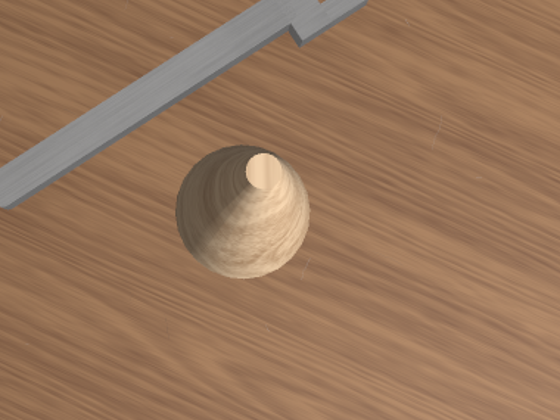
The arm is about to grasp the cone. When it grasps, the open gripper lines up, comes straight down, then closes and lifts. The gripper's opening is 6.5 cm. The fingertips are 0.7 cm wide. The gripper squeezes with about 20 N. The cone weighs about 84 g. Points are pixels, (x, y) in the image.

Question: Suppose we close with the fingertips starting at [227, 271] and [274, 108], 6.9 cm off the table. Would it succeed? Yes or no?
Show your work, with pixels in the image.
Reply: Way in: clear.
The fingers overlap it by 3.6 cm from their tips.
Width at the pads: 2.9 cm
Once gripped, the pads press on it about 15° from head-on.
Weight: about 84 g
Center of mass: [247, 202], 0.1 cm horizontally from the middle of where it's gripped
The pads can hold that.
Answer: Yes
